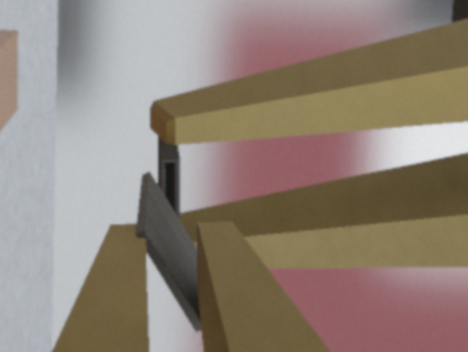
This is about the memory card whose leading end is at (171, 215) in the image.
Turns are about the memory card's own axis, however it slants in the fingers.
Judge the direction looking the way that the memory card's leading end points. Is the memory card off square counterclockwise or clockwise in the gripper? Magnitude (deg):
Counterclockwise, 29 degrees
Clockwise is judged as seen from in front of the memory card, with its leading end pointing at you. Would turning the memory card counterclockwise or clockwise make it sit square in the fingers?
Counterclockwise
